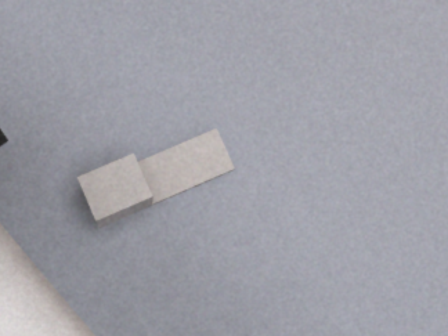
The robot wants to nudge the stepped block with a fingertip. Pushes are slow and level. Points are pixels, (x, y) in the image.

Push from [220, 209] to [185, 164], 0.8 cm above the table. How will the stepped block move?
It slides, and turns counterclockwise by about 20° (seen from above).

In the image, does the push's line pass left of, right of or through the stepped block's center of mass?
Right of it

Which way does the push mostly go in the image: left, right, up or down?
up
